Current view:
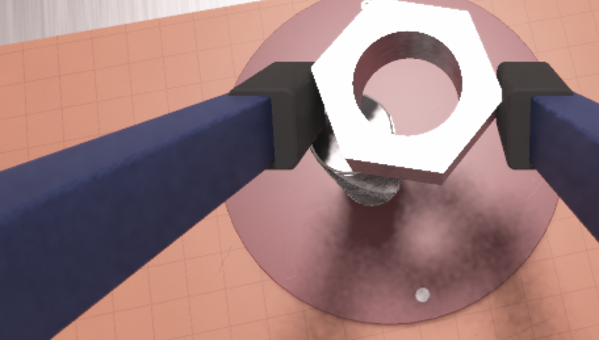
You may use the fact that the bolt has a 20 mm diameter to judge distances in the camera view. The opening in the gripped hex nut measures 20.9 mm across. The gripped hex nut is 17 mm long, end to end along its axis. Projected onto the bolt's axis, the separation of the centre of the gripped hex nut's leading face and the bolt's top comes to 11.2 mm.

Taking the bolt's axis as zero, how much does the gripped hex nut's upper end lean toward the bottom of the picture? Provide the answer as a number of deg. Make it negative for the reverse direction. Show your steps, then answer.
Leading end at (409, 104)
10 mm back along its center line: (408, 92)
If it were straight, that would be at (408, 92)
The difference has a component of 0.3 px toward the bottom of the picture
At about 4.83 px/mm, that's 0.3 / 4.83 = 0.1 mm
Its upper end leans asin(0.1 / 10) = 1° that way, so its leading end points toward the top of the picture
Answer: +1
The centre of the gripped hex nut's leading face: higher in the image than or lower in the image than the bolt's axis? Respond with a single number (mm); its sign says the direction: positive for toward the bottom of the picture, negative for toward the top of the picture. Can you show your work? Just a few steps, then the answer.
Leading end at (409, 104), bolt at (350, 132)
Gap along the axis ≈ 11.2 mm
Pushed straight on, it lands at (411, 117)
Its miss has a component of 15.1 px toward the top of the picture
Scale that way ≈ 4.27 px/mm
Offset = 15.1 / 4.27 = 3.5 mm
Answer: -3.5
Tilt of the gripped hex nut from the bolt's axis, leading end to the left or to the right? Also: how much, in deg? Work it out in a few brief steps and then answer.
Leading end at (409, 104)
10 mm back along its center line: (408, 92)
If it were straight, that would be at (408, 92)
The difference has a component of 0.0 px to the left
At about 5.03 px/mm, that's 0.0 / 5.03 = 0.0 mm
Its upper end leans asin(0.0 / 10) = 0° that way
Answer: 0 degrees
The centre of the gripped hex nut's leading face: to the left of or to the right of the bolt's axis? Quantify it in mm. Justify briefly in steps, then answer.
Leading end at (409, 104), bolt at (350, 132)
Gap along the axis ≈ 11.2 mm
Pushed straight on, it lands at (411, 117)
Its miss has a component of 60.0 px to the right
Scale that way ≈ 4.39 px/mm
Offset = 60.0 / 4.39 = 13.7 mm
Answer: right, 13.7 mm
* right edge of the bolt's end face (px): (390, 132)
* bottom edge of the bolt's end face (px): (349, 171)
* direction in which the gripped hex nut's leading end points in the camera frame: [-0.03, 0.25, 0.97]
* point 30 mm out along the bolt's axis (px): (332, 96)
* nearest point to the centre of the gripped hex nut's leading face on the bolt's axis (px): (344, 120)
